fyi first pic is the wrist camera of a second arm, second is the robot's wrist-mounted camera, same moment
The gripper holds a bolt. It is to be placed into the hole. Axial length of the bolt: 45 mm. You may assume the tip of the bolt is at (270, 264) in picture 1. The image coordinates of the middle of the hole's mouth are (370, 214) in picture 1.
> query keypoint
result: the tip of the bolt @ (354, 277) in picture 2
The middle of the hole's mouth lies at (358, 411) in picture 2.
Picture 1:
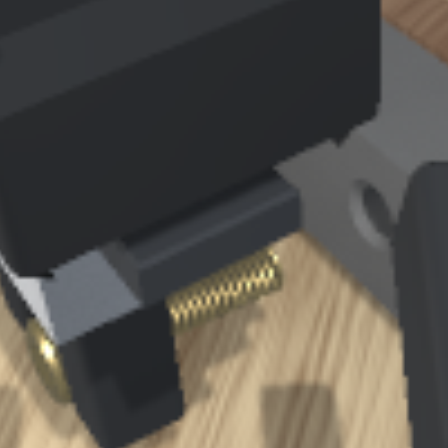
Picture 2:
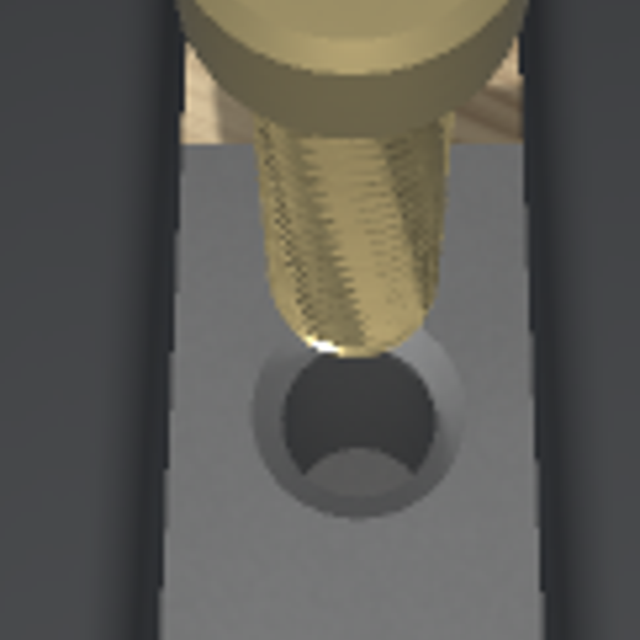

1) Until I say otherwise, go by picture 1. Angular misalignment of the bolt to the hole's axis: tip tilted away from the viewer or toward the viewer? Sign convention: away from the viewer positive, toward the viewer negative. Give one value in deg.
0
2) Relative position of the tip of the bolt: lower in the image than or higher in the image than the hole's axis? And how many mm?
Lower, 1 mm
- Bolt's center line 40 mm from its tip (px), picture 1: (69, 353)
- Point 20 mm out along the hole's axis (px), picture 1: (282, 254)
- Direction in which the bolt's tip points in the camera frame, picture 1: [0.87, -0.35, 0.35]
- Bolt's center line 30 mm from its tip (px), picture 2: (352, 51)
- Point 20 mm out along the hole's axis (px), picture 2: (358, 309)
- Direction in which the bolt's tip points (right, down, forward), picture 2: [0.00, 0.48, 0.88]
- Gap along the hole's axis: 23 mm
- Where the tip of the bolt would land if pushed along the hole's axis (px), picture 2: (354, 397)
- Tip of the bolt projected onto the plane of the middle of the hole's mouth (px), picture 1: (371, 219)
